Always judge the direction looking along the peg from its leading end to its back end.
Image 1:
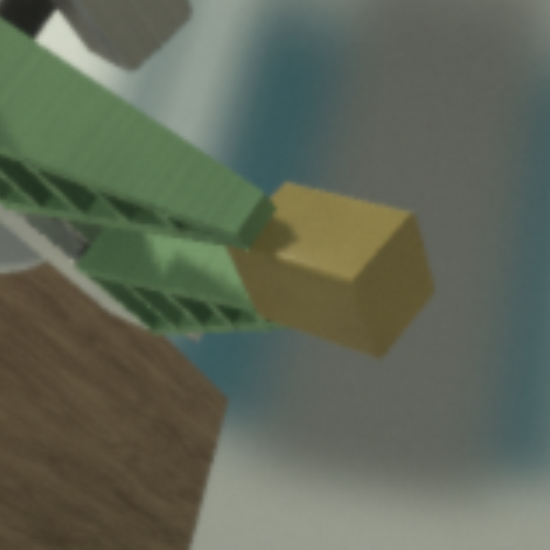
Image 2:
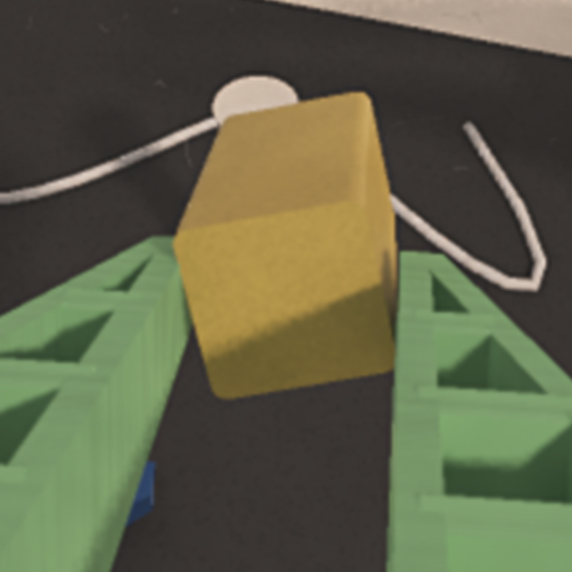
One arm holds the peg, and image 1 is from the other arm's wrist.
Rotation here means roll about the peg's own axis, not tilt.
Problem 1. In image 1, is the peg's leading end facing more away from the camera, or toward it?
toward

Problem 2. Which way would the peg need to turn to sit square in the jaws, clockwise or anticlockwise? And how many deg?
13.9° anticlockwise
